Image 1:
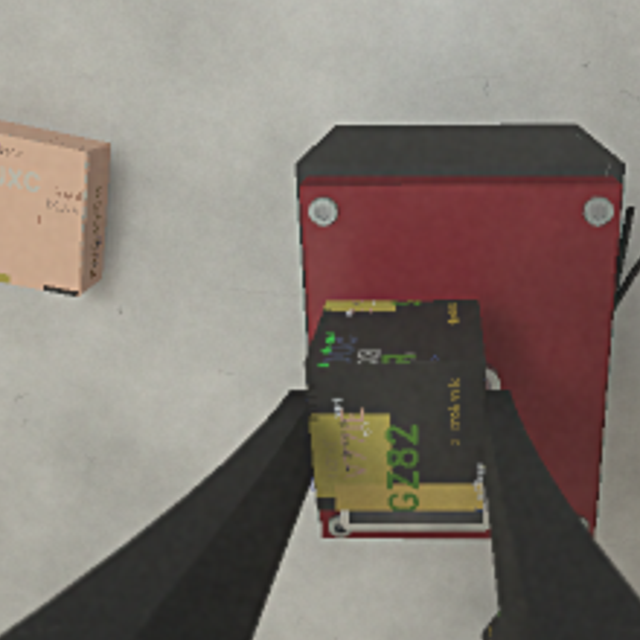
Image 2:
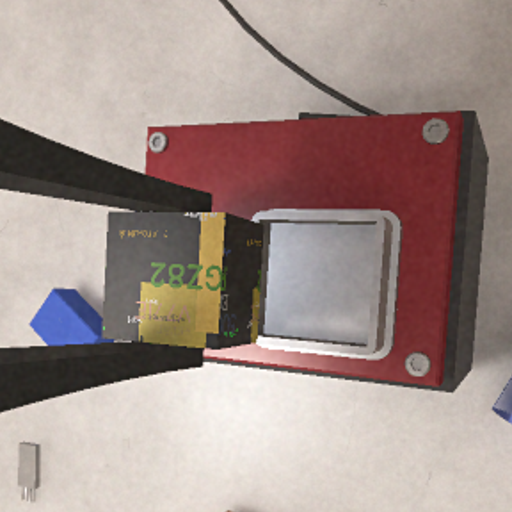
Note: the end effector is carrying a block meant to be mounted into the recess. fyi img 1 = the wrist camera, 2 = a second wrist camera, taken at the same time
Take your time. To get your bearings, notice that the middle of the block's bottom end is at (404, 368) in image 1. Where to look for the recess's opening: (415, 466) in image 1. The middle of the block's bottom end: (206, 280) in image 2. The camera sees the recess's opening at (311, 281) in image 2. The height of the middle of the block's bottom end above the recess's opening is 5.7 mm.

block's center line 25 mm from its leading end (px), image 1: (398, 432)
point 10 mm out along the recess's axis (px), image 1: (413, 491)
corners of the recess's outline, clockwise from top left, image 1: (343, 404), (485, 405), (482, 524), (349, 523)
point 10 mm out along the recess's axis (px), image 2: (299, 280)
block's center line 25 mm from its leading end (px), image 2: (165, 278)
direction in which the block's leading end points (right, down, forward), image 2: [0.41, -0.01, 0.91]
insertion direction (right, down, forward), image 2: [0.44, -0.01, 0.90]
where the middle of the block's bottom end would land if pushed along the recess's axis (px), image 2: (215, 281)
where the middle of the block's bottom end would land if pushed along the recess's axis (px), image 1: (405, 357)
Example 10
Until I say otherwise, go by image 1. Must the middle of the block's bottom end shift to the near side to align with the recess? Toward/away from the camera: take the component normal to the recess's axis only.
no
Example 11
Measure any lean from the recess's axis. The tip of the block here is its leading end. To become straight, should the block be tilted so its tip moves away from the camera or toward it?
It should be tilted so its tip moves away from the camera.
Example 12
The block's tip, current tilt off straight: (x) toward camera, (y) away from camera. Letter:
x
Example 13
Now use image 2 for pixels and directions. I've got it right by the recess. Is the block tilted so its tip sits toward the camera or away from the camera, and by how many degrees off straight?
Tip away from the camera, 2.1°
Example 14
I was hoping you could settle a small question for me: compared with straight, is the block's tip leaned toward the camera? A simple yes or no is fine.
No
